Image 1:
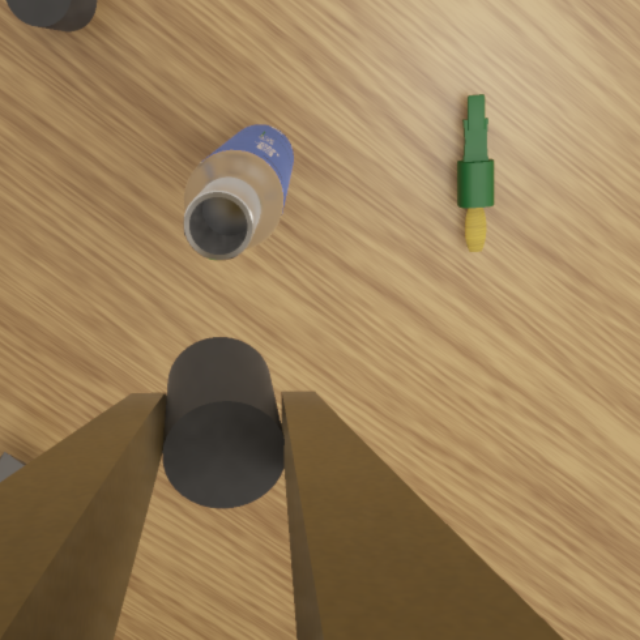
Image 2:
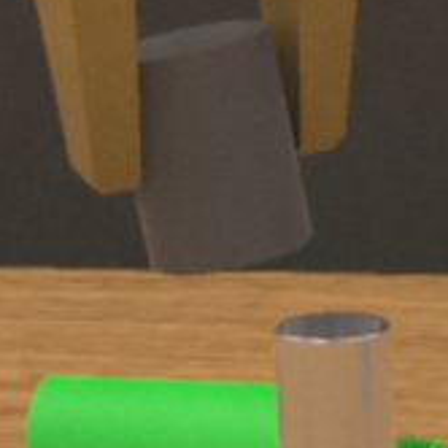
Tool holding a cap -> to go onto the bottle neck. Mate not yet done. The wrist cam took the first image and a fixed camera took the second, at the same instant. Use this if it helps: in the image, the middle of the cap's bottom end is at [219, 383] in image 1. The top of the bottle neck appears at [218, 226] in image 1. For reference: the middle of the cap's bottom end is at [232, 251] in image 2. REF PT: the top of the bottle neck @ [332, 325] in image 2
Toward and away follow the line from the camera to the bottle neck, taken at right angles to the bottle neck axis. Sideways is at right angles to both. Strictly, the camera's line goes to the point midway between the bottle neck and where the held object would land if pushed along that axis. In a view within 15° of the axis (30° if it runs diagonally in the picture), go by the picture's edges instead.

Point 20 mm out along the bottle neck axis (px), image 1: [200, 254]
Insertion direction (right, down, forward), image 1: [0.06, -0.30, 0.95]
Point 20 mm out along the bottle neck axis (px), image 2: [324, 129]
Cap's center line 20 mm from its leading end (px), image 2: [194, 73]
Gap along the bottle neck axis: 2.4 mm
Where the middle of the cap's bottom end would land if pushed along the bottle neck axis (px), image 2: [233, 273]
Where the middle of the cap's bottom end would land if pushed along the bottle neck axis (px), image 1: [221, 378]
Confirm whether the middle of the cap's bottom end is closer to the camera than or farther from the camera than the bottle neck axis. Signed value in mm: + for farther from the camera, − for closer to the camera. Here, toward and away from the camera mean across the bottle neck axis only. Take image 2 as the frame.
25.2
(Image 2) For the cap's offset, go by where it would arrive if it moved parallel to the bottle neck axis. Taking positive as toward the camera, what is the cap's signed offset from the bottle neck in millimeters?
-25.2 mm
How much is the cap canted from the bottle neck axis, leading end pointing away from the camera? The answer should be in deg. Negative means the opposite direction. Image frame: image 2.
1
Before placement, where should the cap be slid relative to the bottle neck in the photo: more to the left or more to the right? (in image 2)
It should be slid more to the right.
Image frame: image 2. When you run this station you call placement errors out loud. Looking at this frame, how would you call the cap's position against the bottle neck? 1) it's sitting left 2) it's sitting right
1
